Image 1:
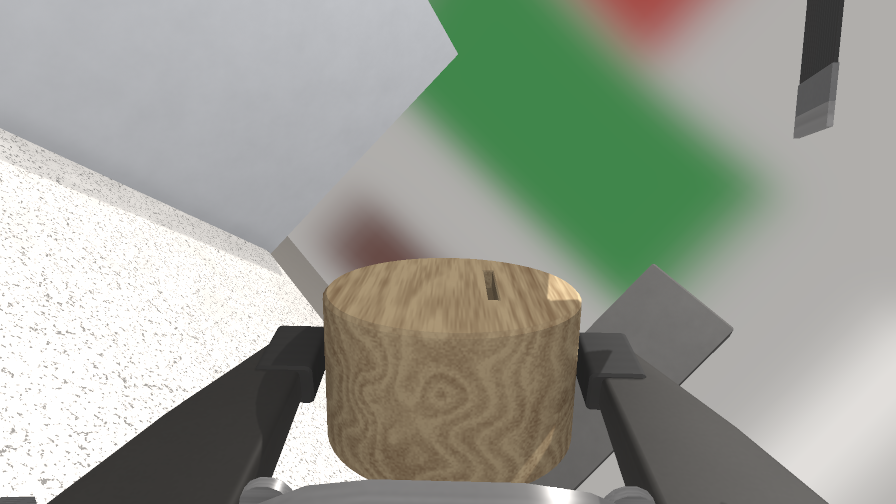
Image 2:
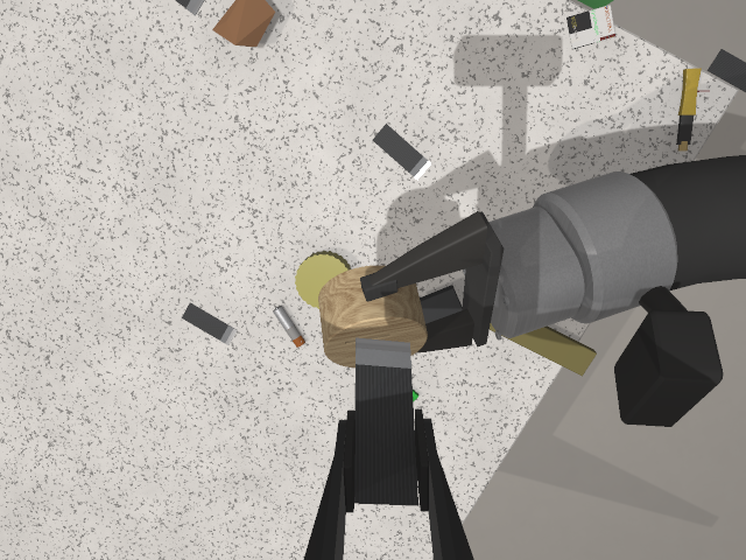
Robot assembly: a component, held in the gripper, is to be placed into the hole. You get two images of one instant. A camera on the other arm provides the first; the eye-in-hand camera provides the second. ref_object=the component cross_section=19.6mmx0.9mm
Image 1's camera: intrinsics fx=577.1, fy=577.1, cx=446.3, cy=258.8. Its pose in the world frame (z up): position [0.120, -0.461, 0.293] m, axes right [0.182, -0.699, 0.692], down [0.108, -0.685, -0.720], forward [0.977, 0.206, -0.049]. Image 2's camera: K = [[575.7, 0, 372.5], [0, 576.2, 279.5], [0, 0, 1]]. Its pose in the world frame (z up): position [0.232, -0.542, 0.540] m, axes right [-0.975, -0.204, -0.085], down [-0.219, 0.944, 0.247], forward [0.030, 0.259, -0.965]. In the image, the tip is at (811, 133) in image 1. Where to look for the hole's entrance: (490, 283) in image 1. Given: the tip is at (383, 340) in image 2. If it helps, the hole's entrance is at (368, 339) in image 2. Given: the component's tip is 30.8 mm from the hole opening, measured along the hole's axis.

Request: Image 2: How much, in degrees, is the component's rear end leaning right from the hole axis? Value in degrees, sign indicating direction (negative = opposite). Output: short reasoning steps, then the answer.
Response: Tip at (383, 340)
50 mm back along its center line: (386, 486)
If it were straight, that would be at (408, 485)
The difference has a component of 22.1 px left
At about 3.28 px/mm, that's 22.1 / 3.28 = 6.7 mm
Its rear end leans asin(6.7 / 50) = 8° that way, so its tip points right
Final answer: -8
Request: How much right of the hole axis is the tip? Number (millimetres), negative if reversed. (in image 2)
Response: 5.8
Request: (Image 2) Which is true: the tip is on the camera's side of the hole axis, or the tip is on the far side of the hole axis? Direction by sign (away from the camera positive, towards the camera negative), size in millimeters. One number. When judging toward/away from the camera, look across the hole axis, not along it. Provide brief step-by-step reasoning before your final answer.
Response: Image 2: tip at (383, 340), hole at (368, 339)
Image 1: tip at (811, 133), hole at (490, 283)
Let g be the gap along the axis, d the offset away from image 2's camera, and s the offset to the right in image 2
s ≈ 5.8 mm
In image 2 it looks 1.4 mm out along the axis: 0.88 g + 0.47 d - 0.01 s = 1.4
In image 1 it looks 55.7 mm across the axis (right is positive): -1.0 d + 0.07 s = 55.7
Solving: g = 31.2 mm, d = -55.3 mm
Final answer: -55.3
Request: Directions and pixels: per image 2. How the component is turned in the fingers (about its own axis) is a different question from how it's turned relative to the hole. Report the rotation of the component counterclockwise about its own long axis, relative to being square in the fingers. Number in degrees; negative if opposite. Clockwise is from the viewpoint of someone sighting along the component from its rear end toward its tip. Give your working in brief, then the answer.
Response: Across its tip, its midline runs from (355, 338) to (409, 343)
Square in the fingers, that would run from (355, 341) to (410, 340)
So it's rolled about 13° clockwise
Final answer: -13
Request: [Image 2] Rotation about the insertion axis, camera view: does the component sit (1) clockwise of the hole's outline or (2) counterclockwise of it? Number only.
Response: 1
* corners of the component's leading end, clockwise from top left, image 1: (793, 138), (826, 126), (833, 126), (798, 138)
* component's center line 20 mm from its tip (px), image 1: (822, 15)
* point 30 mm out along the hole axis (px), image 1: (496, 131)
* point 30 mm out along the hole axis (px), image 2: (377, 399)
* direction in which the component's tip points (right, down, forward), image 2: [-0.01, -0.83, 0.56]
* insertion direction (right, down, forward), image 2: [-0.15, -0.82, 0.55]
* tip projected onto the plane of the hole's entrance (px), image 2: (370, 269)
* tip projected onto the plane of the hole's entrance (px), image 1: (783, 298)
